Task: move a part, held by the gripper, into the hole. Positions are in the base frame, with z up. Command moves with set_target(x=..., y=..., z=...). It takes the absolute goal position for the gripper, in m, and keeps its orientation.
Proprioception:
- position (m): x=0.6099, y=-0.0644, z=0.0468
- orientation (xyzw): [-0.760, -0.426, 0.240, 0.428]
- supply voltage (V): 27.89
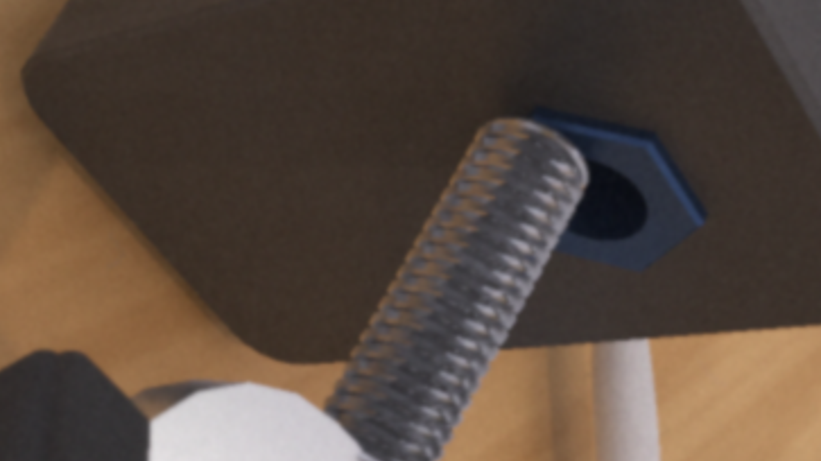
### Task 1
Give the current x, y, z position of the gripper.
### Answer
x=0.6099, y=-0.0644, z=0.0468
